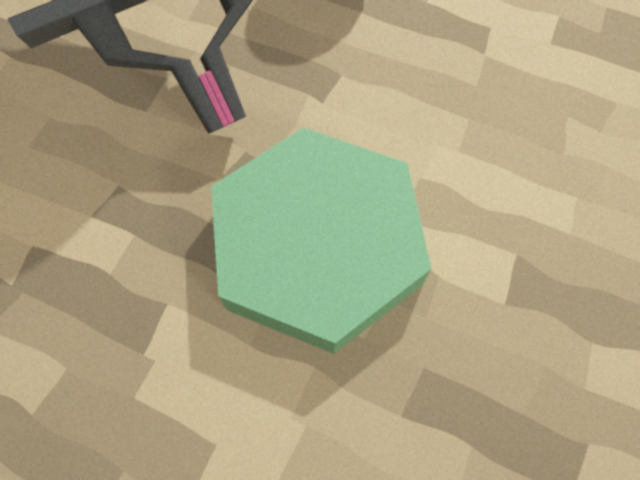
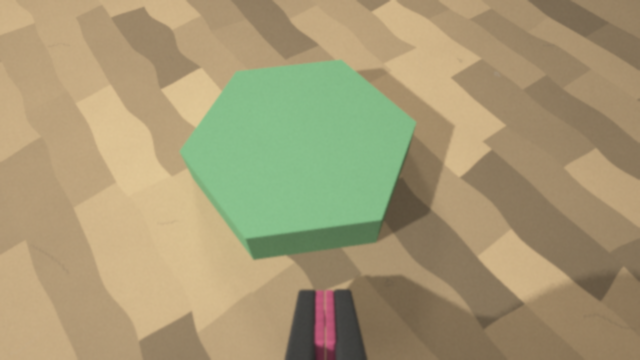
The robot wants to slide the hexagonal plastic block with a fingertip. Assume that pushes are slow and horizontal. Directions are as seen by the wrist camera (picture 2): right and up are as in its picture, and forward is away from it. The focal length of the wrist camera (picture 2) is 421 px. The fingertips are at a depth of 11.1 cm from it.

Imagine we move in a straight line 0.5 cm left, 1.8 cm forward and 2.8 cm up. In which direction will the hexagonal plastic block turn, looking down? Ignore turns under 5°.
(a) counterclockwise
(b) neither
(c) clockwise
b

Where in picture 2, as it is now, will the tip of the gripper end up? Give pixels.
[309, 201]
